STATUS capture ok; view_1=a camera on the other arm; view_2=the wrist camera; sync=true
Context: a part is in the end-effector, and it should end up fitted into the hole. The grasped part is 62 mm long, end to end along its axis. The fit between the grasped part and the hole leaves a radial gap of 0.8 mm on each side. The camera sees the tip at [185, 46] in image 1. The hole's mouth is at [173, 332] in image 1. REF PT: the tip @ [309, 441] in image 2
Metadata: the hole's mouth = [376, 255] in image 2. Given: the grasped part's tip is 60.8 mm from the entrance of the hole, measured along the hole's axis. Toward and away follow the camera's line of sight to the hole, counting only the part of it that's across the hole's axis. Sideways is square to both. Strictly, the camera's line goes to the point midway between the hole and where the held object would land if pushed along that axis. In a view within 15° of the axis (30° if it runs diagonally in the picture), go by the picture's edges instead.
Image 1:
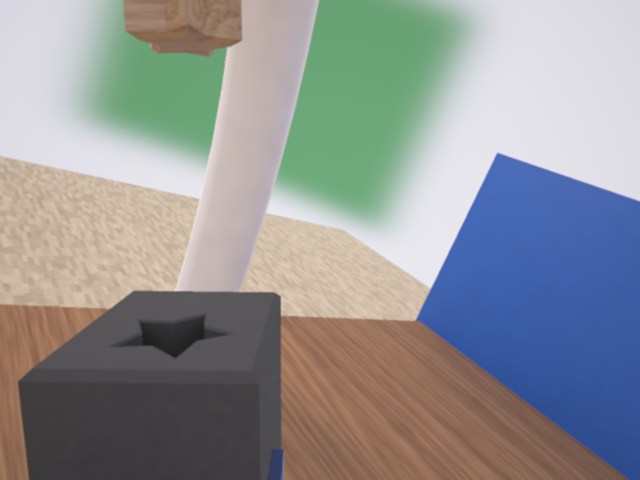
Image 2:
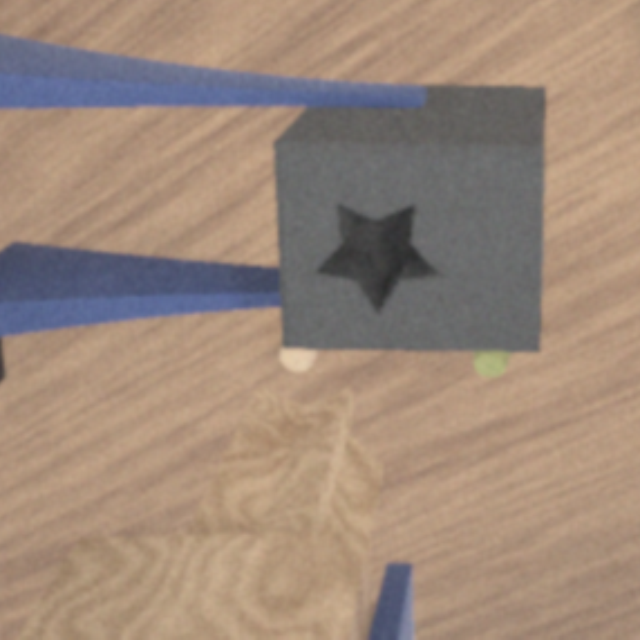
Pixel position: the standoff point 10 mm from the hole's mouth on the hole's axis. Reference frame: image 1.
[171, 289]
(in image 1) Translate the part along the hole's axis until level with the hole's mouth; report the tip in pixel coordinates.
[195, 332]
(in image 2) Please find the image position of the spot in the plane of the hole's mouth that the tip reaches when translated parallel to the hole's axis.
[377, 278]
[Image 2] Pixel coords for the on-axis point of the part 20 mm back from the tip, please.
[280, 524]
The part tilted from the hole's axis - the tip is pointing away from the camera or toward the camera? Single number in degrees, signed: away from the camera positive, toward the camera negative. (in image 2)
2
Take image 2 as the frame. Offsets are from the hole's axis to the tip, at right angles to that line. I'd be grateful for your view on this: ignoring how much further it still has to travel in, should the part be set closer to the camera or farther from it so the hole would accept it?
closer
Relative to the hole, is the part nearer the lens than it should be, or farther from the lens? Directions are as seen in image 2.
Farther
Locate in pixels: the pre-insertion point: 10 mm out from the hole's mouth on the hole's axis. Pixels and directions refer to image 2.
[367, 274]
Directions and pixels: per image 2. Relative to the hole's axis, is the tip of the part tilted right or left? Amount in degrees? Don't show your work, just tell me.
2° left
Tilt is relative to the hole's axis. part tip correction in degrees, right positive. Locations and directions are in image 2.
2
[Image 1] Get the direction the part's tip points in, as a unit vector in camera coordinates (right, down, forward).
[0.00, 0.99, 0.15]
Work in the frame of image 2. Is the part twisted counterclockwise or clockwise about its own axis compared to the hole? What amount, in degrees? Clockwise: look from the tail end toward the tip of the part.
0°
